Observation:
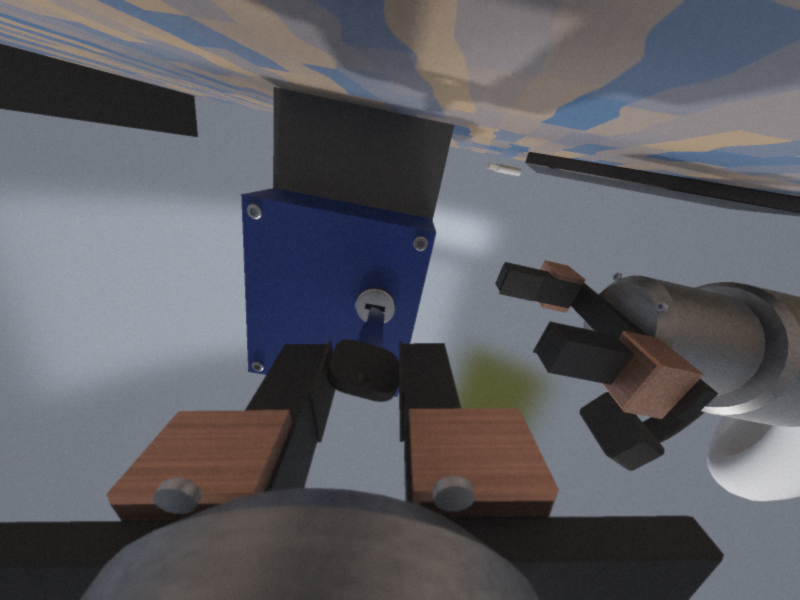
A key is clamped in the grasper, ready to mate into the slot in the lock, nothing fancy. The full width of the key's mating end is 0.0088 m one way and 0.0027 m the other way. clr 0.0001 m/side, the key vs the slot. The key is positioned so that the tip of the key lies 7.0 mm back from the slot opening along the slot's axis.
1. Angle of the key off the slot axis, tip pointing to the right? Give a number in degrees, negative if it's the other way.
-3
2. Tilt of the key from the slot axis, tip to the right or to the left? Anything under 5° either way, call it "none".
none
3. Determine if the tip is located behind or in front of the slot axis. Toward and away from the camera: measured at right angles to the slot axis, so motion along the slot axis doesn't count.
in front
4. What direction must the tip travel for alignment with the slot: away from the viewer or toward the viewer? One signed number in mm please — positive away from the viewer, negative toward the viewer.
+2.2
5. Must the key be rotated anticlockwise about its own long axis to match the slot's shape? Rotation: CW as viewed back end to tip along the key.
yes
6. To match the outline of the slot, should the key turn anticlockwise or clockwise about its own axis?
anticlockwise
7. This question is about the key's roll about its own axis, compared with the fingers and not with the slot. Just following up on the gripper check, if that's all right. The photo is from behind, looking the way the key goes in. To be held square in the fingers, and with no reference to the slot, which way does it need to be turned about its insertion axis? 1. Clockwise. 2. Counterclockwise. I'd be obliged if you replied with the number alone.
2
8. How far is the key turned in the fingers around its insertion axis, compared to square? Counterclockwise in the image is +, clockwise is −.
-20°
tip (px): [374, 310]
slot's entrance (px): [375, 307]
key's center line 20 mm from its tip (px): [370, 336]
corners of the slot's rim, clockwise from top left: [365, 303], [385, 306], [384, 312], [364, 308]
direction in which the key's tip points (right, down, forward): [-0.01, -0.43, 0.90]
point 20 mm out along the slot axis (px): [369, 330]
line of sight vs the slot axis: 27°
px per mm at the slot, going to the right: 2.3
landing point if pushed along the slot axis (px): [375, 303]
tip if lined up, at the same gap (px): [373, 315]
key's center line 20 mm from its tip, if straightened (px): [367, 335]
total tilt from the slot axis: 3°
